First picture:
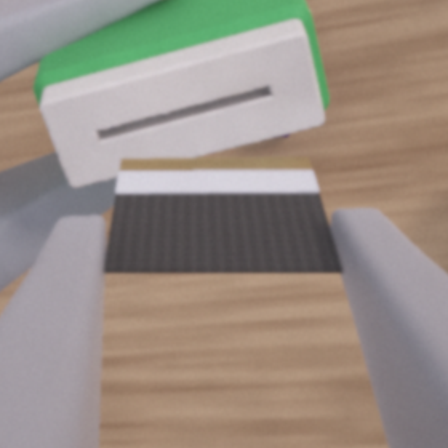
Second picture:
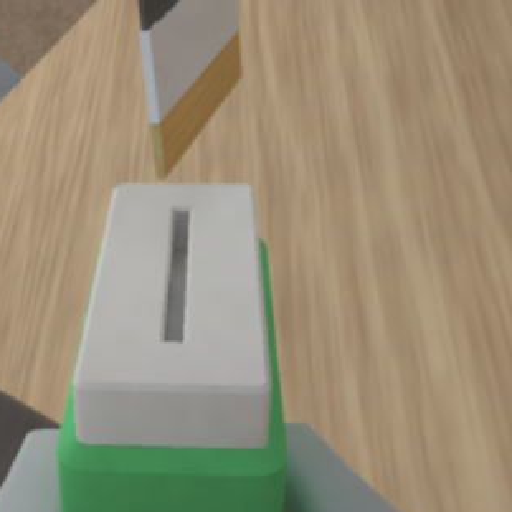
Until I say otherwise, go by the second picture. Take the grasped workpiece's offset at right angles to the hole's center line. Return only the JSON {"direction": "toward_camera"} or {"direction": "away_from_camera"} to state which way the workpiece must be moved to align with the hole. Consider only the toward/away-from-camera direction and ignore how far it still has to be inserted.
{"direction": "toward_camera"}
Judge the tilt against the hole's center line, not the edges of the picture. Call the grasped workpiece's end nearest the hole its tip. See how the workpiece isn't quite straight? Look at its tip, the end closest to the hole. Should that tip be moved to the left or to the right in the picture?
Left
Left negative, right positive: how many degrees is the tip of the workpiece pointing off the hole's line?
6°
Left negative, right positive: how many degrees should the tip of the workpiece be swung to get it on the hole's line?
-6°
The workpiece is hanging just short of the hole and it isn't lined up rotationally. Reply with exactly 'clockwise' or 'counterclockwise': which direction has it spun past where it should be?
clockwise
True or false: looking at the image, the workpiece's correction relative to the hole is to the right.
False
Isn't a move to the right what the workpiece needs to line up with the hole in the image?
No
